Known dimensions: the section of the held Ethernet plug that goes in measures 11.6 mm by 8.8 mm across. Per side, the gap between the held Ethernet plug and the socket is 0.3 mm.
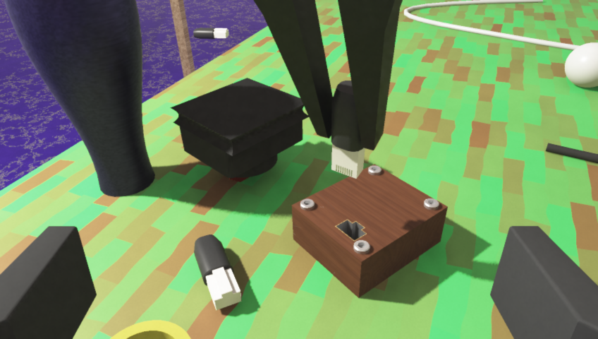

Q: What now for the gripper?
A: Tilt the held Ethernet plug's back end 8° away from the camera, pivoting on its leading end. Roll it 21° clockwise, as seen from its back end. Move the held Ethernet plug 0.28 cm right and 0.43 cm towards the camera. Then guide it straight in.
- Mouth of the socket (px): [350, 230]
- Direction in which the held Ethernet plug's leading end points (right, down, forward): [0.04, 0.75, 0.66]
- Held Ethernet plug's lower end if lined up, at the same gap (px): [353, 176]
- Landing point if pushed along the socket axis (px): [344, 223]
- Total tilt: 8°
